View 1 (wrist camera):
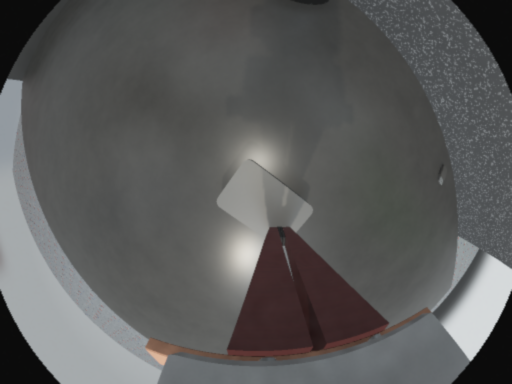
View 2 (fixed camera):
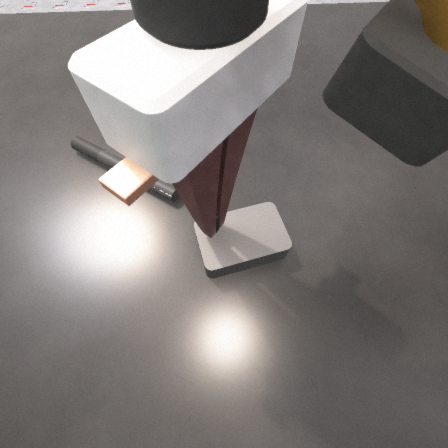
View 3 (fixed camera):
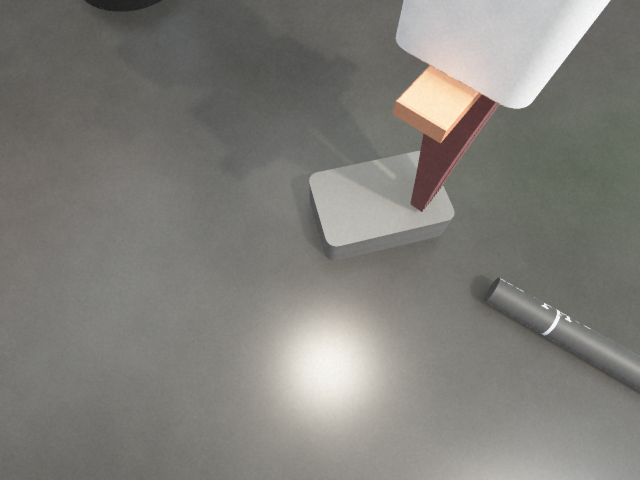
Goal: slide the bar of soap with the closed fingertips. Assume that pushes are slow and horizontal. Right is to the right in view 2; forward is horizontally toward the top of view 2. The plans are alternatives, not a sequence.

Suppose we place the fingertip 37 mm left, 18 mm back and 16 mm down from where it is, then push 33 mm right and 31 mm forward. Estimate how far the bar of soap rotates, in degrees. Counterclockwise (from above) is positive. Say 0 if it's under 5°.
-27

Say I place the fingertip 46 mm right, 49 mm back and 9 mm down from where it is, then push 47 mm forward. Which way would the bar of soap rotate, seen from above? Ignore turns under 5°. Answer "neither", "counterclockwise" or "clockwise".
counterclockwise

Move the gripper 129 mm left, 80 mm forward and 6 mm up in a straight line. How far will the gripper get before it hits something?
All the way

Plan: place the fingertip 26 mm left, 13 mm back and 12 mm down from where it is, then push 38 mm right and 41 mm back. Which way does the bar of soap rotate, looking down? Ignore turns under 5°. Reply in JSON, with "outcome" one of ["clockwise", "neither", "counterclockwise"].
{"outcome": "counterclockwise"}

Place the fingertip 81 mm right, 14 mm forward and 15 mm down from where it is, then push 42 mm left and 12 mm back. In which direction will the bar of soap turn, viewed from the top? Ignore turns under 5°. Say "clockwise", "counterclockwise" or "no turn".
no turn

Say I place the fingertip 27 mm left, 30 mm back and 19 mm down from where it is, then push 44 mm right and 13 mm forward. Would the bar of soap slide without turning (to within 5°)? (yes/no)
no

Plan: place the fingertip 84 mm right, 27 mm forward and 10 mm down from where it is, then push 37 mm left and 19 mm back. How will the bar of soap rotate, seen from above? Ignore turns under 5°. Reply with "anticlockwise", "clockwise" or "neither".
neither

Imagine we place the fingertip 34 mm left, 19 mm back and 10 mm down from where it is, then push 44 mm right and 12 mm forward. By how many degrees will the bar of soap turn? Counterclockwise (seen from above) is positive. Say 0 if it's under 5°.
0

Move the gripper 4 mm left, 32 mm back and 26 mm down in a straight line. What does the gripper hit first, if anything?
The bar of soap

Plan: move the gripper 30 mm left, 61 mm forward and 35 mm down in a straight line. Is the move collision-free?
No

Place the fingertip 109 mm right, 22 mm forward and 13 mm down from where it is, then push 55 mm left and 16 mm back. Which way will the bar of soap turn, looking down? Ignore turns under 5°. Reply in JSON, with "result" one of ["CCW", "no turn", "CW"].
{"result": "no turn"}

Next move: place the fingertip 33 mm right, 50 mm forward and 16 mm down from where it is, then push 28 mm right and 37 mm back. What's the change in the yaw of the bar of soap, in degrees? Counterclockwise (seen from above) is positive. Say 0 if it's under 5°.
-31

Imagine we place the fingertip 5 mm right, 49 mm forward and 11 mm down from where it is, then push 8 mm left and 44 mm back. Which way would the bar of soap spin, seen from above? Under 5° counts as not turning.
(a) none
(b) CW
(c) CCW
c

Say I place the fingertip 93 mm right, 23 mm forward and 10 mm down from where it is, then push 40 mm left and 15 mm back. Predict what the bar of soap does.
It slides along with almost no turn.
